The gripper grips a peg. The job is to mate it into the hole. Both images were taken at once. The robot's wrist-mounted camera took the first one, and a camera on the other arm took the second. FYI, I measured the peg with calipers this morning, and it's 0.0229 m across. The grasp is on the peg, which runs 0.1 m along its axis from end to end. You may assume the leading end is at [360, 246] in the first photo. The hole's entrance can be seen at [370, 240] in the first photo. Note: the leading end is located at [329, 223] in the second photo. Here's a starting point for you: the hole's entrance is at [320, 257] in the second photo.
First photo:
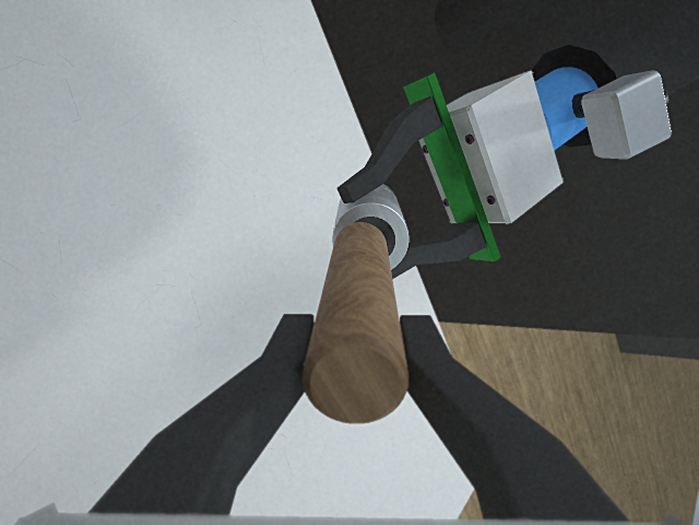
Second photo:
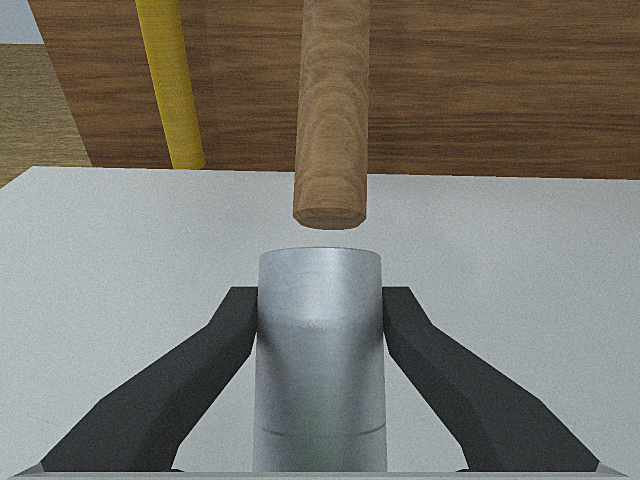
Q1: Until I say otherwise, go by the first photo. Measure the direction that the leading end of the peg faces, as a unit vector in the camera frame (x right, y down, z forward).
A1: [0.04, -0.33, 0.94]

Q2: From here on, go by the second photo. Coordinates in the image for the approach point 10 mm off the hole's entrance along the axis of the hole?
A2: [320, 224]

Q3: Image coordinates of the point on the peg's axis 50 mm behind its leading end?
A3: [334, 77]

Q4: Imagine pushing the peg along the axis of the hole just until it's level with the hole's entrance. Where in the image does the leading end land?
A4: [329, 259]

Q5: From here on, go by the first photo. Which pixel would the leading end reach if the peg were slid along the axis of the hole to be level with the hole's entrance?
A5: [360, 238]

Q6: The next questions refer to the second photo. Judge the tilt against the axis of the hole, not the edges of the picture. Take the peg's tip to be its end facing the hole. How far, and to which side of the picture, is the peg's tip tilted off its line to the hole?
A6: 2° to the left

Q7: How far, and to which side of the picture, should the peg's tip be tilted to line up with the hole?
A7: 2° to the right

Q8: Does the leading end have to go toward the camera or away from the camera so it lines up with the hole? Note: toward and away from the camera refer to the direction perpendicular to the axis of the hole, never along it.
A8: Toward

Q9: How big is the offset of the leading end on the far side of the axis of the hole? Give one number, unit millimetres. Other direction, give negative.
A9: +3.8

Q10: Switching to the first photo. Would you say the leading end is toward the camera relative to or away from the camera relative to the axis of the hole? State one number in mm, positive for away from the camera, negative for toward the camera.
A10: -1.1

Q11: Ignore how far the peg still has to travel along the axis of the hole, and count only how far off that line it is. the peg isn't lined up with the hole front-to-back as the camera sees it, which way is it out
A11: forward, toward the camera
